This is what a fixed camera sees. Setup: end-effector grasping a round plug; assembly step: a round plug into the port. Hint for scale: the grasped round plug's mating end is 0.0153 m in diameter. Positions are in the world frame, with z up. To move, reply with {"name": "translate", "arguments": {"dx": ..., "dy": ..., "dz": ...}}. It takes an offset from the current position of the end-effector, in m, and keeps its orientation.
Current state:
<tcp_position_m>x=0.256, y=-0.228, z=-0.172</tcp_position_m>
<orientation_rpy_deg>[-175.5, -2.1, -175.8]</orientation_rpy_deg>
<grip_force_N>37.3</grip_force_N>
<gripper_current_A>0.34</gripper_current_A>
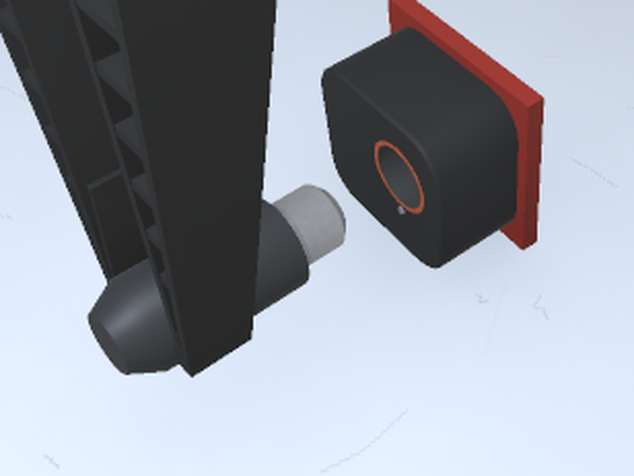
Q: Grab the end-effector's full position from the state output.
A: x=0.256, y=-0.228, z=-0.172

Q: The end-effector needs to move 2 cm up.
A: {"name": "translate", "arguments": {"dx": 0.000, "dy": 0.000, "dz": 0.020}}
